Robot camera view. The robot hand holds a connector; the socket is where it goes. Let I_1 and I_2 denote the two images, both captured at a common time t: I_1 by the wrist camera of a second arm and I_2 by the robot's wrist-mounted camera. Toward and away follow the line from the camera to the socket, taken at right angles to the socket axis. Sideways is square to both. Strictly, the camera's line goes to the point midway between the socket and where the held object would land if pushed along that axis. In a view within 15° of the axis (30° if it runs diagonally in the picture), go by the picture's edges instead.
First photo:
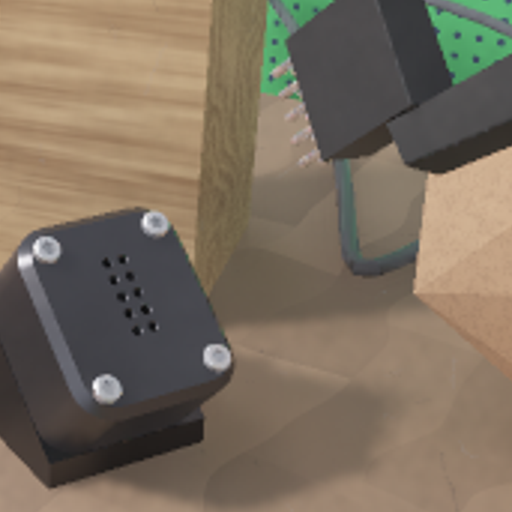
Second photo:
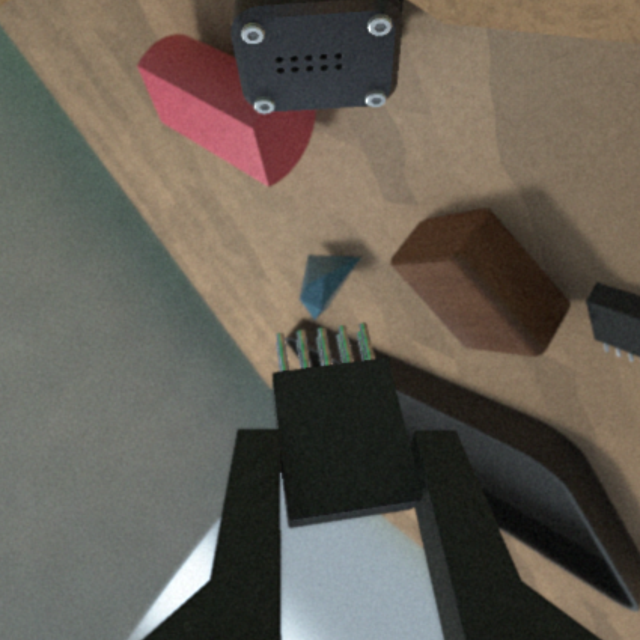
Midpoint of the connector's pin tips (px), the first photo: [299, 117]
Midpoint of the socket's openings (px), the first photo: [130, 294]
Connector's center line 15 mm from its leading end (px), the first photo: [361, 73]
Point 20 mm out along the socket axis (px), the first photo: [175, 248]
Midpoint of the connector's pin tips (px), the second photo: [321, 333]
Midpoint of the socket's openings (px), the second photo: [309, 63]
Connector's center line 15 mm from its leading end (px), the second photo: [338, 428]
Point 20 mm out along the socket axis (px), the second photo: [312, 128]
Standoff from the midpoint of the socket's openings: 64.5 mm
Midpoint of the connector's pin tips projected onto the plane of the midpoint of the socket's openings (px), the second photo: [310, 66]
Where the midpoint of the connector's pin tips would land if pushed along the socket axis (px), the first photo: [125, 296]
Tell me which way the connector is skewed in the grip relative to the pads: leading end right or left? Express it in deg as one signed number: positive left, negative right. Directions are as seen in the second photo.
8
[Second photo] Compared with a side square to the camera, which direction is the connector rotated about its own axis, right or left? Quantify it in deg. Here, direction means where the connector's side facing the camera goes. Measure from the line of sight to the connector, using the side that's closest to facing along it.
8° right
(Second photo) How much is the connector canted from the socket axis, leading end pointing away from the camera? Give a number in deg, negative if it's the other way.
1
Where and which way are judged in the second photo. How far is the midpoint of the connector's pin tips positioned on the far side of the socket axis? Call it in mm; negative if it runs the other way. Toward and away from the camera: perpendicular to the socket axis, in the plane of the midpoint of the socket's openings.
1.0
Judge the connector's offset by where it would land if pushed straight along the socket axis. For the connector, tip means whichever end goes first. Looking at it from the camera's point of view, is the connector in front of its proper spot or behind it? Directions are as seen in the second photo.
behind
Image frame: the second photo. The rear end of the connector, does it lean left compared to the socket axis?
No
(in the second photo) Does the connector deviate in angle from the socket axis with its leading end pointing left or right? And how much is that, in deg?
8° left
